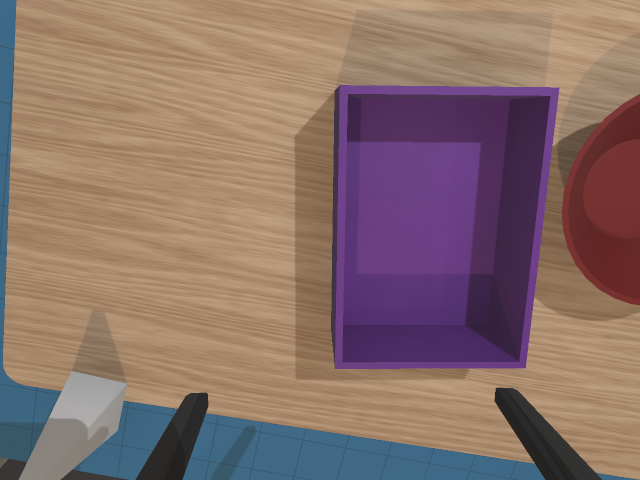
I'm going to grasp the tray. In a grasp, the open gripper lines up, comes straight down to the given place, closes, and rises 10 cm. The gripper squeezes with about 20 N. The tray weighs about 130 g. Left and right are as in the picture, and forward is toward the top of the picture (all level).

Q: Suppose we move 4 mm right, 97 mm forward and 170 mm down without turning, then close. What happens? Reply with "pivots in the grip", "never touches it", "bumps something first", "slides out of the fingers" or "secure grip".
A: never touches it

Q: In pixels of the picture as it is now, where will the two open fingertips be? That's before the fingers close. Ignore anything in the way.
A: [269, 67] and [404, 66]
